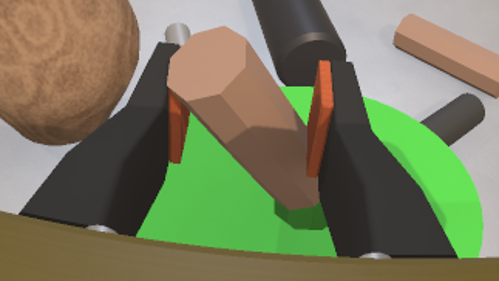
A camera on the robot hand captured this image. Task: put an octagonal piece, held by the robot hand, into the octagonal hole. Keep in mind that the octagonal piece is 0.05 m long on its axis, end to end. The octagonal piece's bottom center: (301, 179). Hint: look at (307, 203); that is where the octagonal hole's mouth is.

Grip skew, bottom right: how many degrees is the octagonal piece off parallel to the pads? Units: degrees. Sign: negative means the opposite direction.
+27

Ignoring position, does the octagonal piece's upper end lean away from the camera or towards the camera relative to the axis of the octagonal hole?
Towards
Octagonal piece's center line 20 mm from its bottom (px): (269, 141)
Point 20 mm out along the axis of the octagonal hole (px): (316, 147)
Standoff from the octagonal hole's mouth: 7.7 mm
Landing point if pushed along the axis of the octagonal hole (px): (298, 199)
